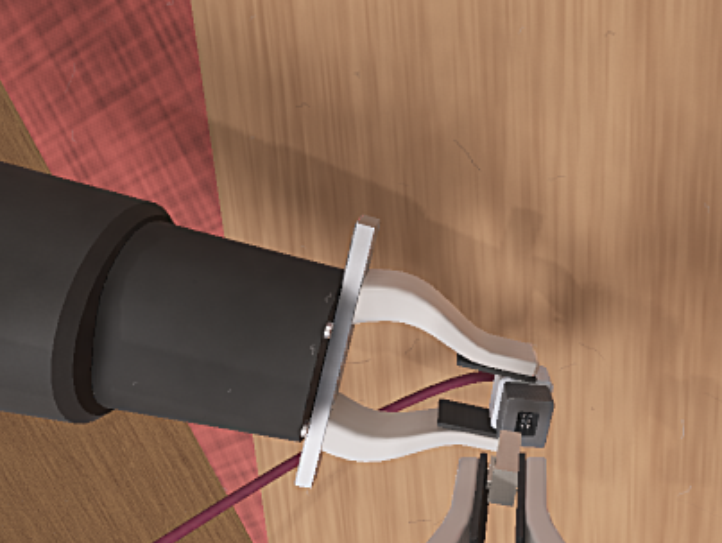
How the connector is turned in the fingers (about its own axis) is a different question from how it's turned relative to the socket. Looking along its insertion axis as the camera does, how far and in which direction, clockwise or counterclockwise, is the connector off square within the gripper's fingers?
It's 11° clockwise off square in the fingers.
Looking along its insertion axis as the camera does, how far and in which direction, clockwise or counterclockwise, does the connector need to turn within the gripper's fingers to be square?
It needs to turn 11° counterclockwise in the fingers.
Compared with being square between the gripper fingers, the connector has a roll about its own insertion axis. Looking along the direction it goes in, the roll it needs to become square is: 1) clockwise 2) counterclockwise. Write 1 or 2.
2
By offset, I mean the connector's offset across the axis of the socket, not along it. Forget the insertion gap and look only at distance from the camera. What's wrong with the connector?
Too close to the camera.
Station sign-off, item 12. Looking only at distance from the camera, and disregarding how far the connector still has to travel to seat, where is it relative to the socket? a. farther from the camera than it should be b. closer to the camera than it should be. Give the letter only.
b
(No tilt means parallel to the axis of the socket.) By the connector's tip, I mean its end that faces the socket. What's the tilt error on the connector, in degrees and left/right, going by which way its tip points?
7° right
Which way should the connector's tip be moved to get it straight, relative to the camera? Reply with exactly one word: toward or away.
toward
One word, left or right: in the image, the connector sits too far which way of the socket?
left
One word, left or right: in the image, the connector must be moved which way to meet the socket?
right
